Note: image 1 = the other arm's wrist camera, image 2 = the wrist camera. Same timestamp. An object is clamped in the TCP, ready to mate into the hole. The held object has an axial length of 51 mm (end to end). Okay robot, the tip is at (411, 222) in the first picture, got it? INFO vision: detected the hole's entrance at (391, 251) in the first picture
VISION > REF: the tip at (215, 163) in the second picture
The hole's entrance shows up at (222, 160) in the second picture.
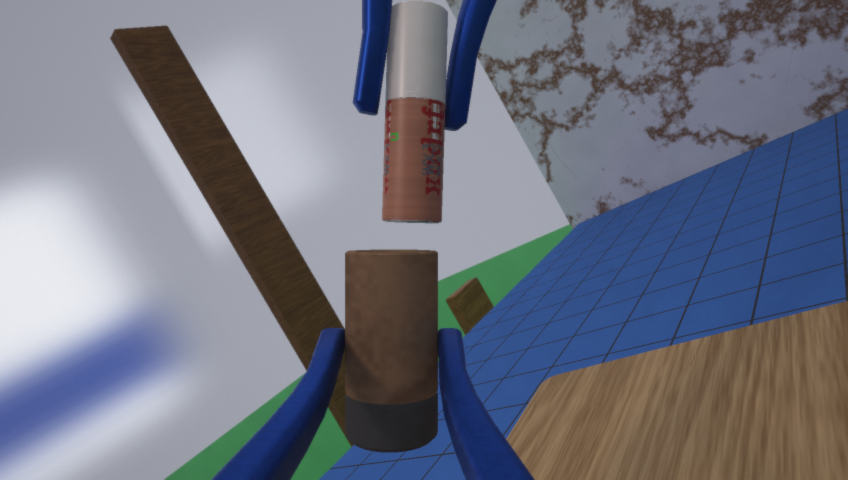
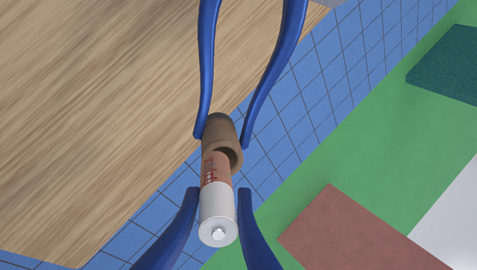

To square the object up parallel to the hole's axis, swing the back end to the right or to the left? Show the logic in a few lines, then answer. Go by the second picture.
Tip at (215, 163)
50 mm back along its center line: (218, 232)
If it were straight, that would be at (222, 232)
The difference has a component of 4.3 px to the left
At about 2.84 px/mm, that's 4.3 / 2.84 = 1.5 mm
Its back end leans asin(1.5 / 50) = 2° that way, so its tip points to the right
Answer: right
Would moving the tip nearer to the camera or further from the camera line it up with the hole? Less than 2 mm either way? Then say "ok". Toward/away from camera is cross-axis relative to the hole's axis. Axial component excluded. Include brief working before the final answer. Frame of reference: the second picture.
The second picture: tip at (215, 163), hole at (222, 160)
The first picture: tip at (411, 222), hole at (391, 251)
Let g be the gap along the axis, d the offset away from the second picture's camera, and s the offset to the right in the second picture
s ≈ -4.0 mm
In the second picture it looks 0.7 mm out along the axis: 0.49 g + 0.87 d + 0.02 s = 0.7
In the first picture it looks 6.8 mm out along the axis: 1.0 g + 0.04 d - 0.01 s = 6.8
Solving: g = 6.9 mm, d = -3.0 mm
Answer: further
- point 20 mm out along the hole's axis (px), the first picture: (391, 167)
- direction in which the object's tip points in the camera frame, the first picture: [-0.03, 1.00, 0.01]
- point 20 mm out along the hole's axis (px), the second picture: (226, 181)
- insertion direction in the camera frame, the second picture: [-0.12, -0.41, 0.90]
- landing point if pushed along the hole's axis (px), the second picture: (214, 156)
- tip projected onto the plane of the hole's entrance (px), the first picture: (411, 251)
